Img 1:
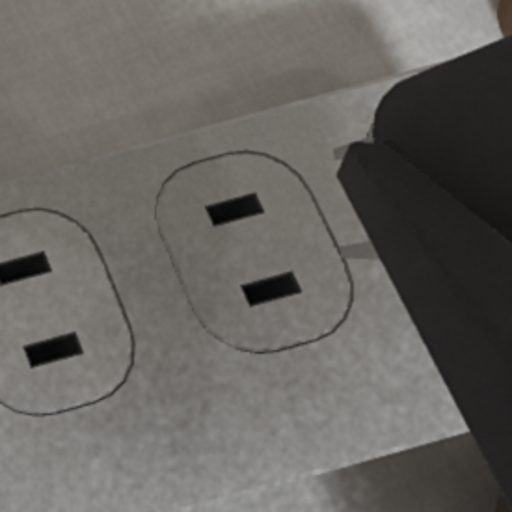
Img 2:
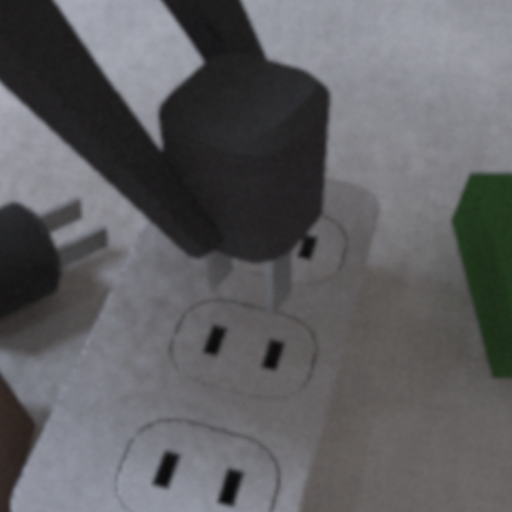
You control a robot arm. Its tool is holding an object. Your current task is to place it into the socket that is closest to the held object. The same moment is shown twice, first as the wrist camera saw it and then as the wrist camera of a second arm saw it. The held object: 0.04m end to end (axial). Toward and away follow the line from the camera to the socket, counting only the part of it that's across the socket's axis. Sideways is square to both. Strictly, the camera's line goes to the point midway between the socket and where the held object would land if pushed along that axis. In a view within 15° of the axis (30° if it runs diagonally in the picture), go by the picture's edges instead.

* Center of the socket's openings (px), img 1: [252, 248]
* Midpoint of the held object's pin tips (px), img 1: [360, 204]
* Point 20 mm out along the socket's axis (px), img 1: [334, 211]
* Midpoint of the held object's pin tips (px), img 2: [249, 292]
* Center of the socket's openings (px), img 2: [243, 347]
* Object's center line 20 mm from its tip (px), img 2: [246, 203]
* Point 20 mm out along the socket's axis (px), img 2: [253, 278]
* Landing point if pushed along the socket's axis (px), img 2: [239, 360]
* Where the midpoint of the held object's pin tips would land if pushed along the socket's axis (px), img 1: [274, 242]
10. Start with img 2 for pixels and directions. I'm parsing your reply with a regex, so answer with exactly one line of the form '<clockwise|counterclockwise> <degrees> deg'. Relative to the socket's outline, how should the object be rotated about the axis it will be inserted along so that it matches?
counterclockwise 18 deg
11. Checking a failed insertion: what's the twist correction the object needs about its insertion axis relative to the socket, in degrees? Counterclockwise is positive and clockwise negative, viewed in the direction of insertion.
18°
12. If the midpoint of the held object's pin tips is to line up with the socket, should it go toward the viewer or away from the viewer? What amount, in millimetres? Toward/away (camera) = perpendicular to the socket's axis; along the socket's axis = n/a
3.5 mm away
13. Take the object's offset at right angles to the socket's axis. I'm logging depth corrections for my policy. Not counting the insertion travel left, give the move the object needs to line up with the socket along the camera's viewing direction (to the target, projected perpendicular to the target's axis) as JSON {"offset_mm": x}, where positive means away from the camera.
{"offset_mm": 3.5}
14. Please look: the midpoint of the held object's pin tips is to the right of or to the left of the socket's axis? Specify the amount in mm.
0.5 mm left
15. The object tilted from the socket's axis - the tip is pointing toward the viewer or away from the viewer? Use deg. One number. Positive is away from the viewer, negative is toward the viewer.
-2
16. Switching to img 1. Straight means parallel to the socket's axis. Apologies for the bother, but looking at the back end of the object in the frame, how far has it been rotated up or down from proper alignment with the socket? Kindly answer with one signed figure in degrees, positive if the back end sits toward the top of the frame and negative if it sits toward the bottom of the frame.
-7°
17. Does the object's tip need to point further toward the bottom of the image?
Yes
